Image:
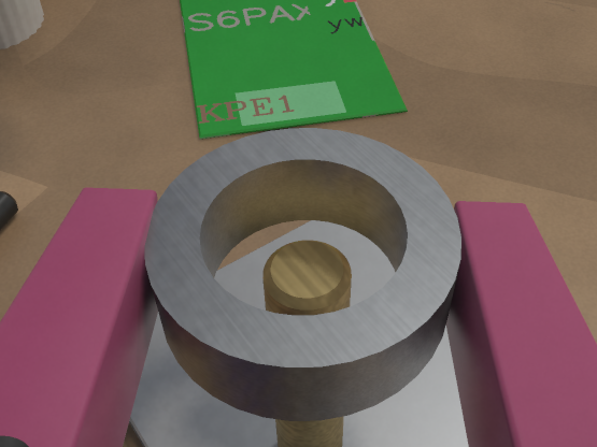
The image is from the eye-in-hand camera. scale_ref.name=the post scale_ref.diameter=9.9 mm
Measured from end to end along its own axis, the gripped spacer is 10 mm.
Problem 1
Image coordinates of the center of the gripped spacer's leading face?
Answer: [305, 289]
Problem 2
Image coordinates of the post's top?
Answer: [307, 268]
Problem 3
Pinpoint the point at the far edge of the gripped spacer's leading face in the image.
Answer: [303, 188]
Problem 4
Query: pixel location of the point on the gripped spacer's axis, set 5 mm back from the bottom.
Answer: [304, 259]
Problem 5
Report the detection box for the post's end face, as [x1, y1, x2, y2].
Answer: [270, 240, 343, 298]
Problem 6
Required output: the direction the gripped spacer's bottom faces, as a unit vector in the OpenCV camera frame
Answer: [-0.02, 0.70, 0.72]
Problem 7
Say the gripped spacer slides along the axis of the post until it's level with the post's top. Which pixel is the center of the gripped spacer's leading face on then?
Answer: [305, 296]
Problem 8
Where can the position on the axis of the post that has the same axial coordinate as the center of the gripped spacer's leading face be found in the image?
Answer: [307, 261]
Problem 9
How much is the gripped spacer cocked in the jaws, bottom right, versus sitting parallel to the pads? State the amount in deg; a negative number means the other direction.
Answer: 2
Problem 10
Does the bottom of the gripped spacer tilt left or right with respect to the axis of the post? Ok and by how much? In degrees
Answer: 0 degrees
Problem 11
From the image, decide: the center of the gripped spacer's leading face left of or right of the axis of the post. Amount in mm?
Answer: 0 mm
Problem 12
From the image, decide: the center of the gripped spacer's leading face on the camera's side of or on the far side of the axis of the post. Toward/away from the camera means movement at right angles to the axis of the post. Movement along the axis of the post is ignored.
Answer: Camera's side
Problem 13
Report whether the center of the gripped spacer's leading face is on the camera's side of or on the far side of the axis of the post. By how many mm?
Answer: Camera's side, 4 mm
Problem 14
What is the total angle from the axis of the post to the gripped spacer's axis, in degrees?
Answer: 0 degrees
